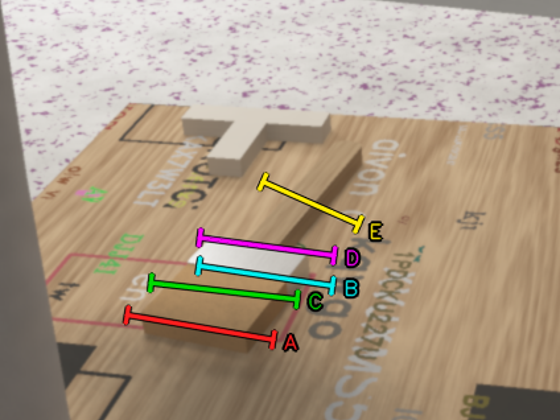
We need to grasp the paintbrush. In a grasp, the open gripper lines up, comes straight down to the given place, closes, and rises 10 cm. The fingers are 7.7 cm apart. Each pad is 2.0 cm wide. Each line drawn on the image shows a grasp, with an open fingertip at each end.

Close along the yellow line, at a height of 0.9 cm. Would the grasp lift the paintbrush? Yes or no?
Yes
